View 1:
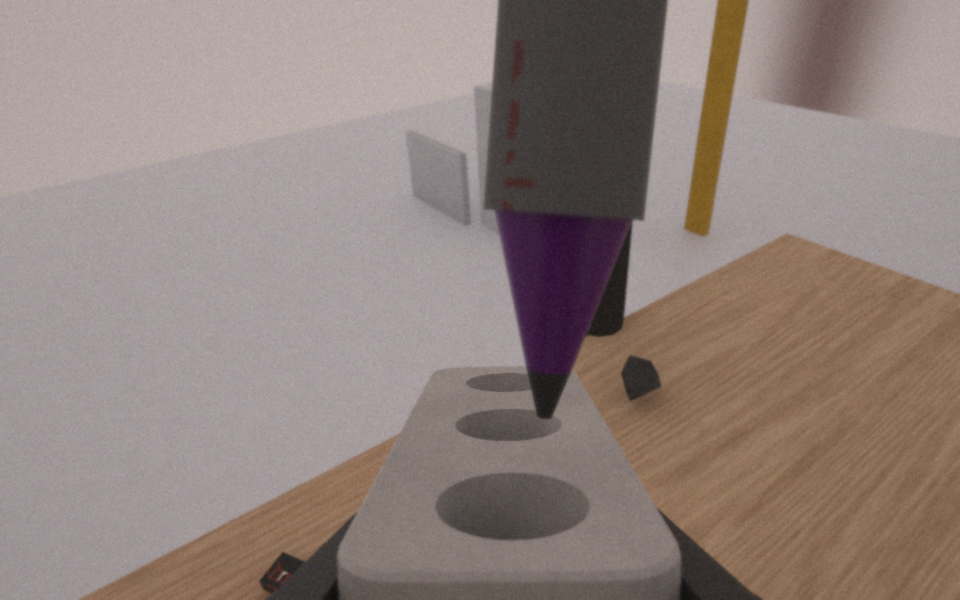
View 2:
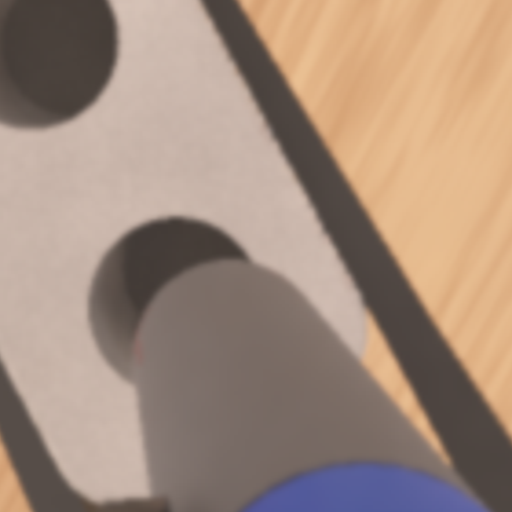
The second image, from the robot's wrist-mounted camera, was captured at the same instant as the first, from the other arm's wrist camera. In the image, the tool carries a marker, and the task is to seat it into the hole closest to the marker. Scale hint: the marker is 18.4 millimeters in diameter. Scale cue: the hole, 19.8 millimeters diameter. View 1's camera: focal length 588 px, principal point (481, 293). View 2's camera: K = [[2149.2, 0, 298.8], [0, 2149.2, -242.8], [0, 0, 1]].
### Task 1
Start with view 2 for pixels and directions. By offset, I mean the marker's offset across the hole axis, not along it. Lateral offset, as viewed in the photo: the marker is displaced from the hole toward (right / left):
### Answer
Right

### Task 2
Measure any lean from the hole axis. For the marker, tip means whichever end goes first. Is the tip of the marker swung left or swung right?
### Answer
It's swung left.
